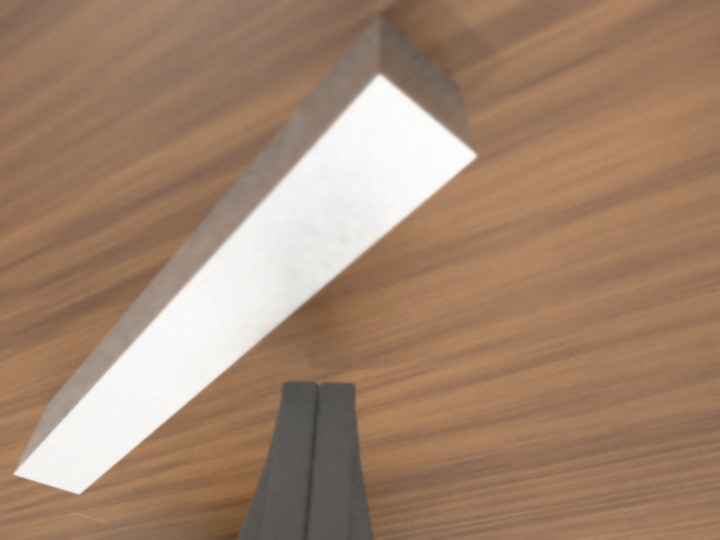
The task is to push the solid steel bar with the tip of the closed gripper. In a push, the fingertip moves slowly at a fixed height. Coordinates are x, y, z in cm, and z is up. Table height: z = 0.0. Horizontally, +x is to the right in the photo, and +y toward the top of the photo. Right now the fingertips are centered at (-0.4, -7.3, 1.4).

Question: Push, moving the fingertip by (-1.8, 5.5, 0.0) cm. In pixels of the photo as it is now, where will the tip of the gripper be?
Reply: (204, 227)

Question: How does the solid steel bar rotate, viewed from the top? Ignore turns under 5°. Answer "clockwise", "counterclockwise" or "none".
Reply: counterclockwise

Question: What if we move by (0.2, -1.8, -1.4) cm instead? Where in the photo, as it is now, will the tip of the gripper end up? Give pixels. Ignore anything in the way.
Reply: (335, 394)

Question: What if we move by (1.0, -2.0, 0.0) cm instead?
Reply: (361, 442)
